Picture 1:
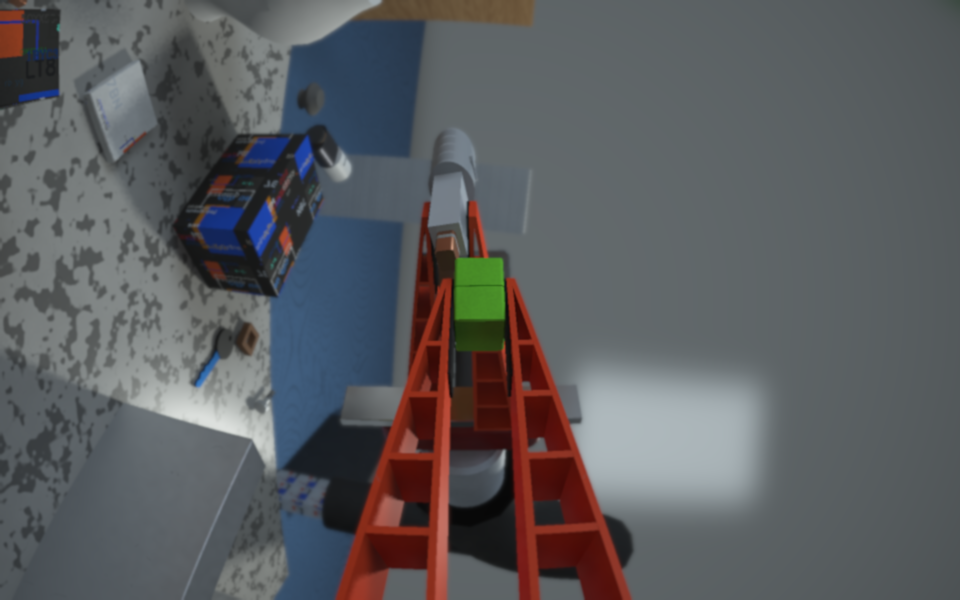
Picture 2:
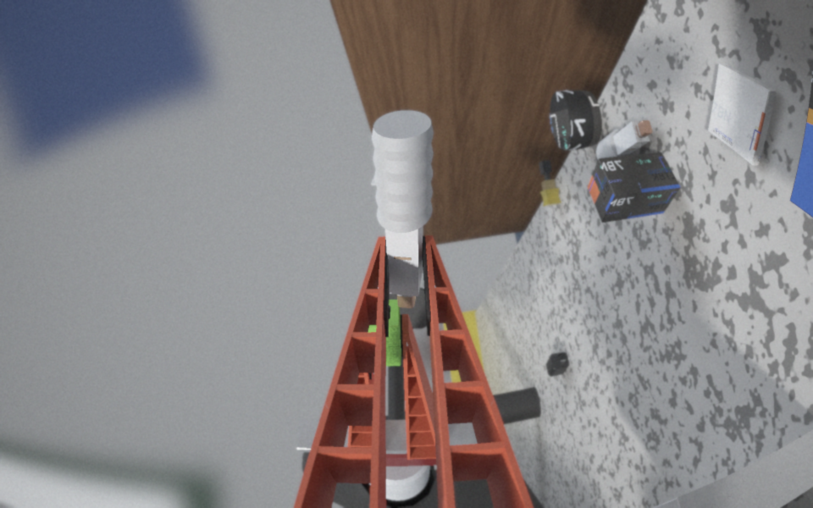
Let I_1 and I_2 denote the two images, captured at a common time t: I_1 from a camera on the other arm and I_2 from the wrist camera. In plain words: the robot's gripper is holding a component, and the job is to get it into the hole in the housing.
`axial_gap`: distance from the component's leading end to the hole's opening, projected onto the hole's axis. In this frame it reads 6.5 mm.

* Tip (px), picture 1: [446, 260]
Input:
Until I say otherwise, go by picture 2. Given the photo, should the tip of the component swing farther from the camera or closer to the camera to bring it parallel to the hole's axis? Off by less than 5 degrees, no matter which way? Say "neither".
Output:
Closer
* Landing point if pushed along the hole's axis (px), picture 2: [407, 311]
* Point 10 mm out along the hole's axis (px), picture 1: [478, 252]
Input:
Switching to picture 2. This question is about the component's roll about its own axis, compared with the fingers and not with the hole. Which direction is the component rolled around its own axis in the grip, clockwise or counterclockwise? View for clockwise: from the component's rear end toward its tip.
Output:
Clockwise
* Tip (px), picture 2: [407, 299]
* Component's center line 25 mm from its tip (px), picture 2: [405, 252]
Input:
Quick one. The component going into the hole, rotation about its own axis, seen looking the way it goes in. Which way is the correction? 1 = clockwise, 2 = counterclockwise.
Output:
2
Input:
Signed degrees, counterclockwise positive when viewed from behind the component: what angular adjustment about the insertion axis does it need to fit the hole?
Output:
+9
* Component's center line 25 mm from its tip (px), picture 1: [449, 216]
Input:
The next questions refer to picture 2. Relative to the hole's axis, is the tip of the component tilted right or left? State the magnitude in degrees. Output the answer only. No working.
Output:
0 degrees
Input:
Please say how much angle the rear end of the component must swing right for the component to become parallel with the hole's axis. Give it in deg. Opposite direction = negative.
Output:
0
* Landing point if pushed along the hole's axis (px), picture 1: [446, 275]
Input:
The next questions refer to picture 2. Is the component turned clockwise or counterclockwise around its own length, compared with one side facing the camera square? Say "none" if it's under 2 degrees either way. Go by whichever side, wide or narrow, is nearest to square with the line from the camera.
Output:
Clockwise
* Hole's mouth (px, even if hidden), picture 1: [479, 274]
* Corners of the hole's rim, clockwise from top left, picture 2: [373, 305], [390, 304], [389, 320], [372, 320]
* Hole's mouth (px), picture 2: [381, 312]
